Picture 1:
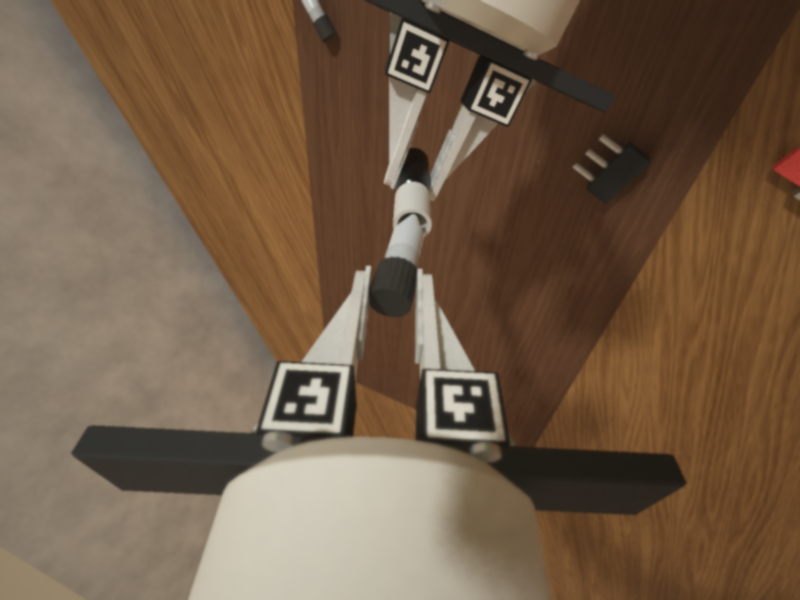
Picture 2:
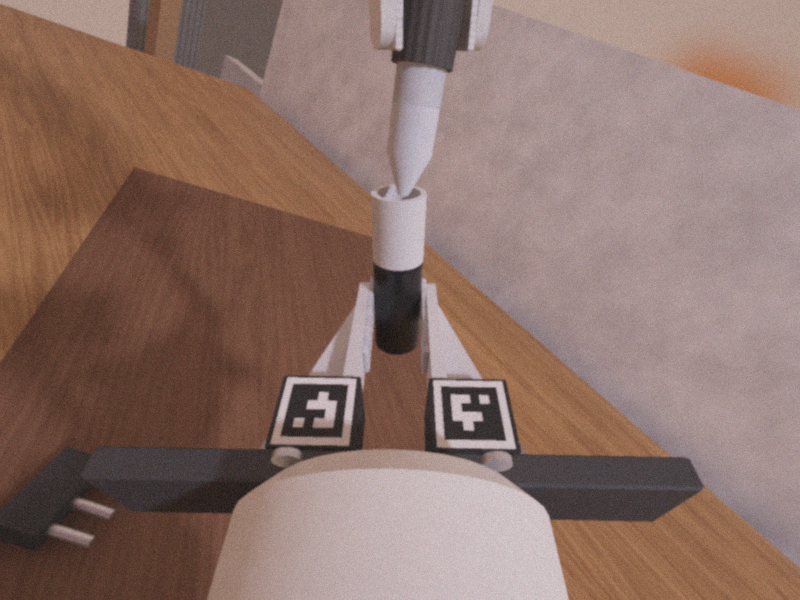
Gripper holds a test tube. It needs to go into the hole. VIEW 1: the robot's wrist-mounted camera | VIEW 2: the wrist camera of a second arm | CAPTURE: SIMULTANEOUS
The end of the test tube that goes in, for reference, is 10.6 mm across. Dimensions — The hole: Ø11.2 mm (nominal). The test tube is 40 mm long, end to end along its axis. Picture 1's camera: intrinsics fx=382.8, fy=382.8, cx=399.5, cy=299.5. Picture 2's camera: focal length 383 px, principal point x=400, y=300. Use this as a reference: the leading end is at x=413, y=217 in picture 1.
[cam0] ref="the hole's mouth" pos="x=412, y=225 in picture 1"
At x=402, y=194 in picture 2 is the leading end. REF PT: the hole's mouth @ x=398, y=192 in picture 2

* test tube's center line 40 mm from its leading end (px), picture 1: x=389, y=303
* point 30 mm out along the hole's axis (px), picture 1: x=411, y=281
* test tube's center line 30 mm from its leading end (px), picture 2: x=424, y=50
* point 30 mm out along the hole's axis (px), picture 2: x=400, y=50
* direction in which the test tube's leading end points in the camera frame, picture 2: [-0.15, 0.89, 0.43]
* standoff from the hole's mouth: 0.7 mm
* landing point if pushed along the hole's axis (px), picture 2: x=402, y=197
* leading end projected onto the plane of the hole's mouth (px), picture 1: x=413, y=216

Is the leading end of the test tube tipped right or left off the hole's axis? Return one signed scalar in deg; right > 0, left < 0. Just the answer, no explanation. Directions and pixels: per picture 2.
-8

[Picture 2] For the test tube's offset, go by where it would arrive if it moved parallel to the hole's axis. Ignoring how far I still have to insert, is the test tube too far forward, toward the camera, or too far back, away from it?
It's too far forward.

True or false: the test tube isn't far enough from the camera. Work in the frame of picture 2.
True

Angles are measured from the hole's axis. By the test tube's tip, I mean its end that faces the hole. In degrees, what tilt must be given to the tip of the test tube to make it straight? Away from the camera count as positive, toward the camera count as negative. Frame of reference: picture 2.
+8°

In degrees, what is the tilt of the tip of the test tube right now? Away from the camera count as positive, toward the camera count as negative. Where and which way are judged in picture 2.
-8°

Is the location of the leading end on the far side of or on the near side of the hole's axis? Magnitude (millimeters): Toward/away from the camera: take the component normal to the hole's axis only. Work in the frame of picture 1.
near side, 3.9 mm
